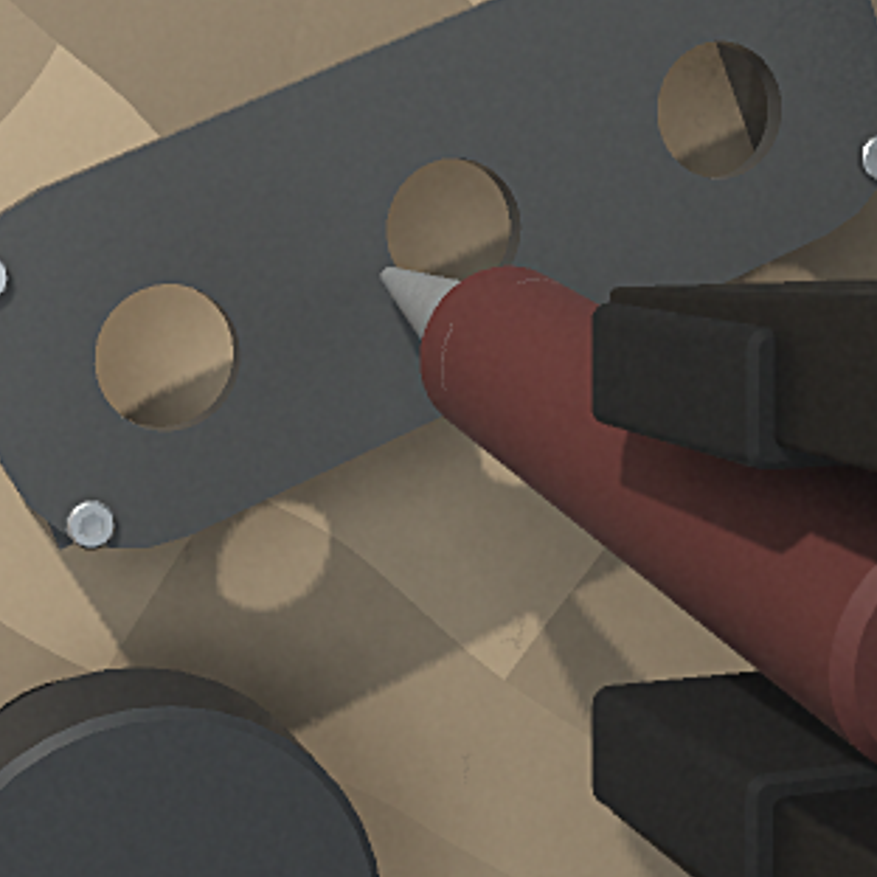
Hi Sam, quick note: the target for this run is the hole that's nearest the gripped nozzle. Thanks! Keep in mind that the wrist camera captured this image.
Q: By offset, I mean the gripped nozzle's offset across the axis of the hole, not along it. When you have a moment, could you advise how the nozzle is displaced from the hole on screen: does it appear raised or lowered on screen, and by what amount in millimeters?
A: Lowered, 5.9 mm
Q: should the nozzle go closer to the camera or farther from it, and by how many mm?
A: farther from the camera, 6.9 mm
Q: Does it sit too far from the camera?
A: No.
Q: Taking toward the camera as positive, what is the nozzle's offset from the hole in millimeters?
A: 6.9 mm
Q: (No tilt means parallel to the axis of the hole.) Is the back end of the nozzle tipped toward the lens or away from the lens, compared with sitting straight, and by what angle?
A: Away from the lens, 2.9°
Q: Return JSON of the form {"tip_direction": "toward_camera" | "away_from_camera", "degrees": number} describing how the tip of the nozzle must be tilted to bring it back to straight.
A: {"tip_direction": "away_from_camera", "degrees": 2.9}
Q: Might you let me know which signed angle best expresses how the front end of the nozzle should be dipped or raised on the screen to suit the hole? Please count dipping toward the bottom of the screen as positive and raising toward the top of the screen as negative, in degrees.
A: +8.1°
